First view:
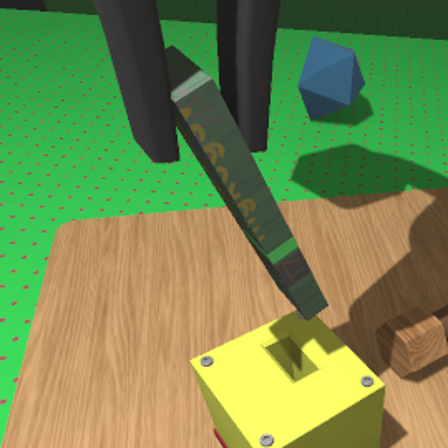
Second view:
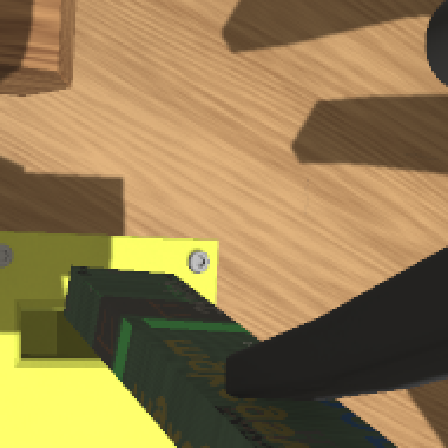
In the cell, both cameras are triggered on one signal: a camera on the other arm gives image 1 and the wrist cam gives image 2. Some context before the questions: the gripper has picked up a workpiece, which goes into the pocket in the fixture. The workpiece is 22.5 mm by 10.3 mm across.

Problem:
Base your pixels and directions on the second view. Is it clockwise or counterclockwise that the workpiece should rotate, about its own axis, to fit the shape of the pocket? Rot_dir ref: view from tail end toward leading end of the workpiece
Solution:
Counterclockwise
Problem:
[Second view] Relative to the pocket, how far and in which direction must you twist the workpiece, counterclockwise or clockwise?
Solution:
Twist it 2° counterclockwise.
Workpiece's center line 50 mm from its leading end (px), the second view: (212, 382)
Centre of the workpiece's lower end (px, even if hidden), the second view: (117, 293)
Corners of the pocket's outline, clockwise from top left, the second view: (22, 307), (121, 308), (120, 360), (22, 360)
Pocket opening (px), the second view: (72, 334)
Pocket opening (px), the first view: (291, 355)
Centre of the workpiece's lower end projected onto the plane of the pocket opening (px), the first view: (308, 346)
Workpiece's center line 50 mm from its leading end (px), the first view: (247, 200)
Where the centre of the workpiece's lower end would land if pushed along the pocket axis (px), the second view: (73, 296)
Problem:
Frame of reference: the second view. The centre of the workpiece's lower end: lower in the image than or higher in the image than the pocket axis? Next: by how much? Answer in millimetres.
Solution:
Higher, 9 mm
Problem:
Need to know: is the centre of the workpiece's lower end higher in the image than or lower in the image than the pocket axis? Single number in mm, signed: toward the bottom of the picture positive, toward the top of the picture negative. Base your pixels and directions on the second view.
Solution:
-9
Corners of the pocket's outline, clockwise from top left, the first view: (264, 344), (288, 333), (318, 366), (294, 379)
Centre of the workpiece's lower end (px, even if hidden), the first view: (303, 297)
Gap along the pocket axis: 29 mm
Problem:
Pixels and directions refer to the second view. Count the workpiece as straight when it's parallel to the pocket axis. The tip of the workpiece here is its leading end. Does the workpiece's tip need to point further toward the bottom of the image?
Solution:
Yes
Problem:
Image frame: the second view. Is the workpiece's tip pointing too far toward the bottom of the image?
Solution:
No
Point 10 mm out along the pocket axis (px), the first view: (289, 339)
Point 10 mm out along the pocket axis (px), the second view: (86, 334)
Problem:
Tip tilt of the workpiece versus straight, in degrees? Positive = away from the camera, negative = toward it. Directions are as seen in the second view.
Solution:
+2°
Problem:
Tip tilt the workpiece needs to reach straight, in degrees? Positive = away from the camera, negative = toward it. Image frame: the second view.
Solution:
-2°
